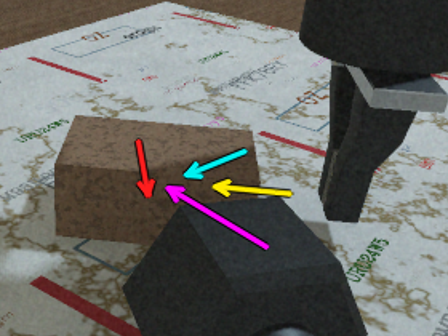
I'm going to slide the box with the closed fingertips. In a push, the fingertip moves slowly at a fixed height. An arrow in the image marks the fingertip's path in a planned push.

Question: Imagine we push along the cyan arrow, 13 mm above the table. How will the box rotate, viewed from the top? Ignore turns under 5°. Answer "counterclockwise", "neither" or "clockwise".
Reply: clockwise
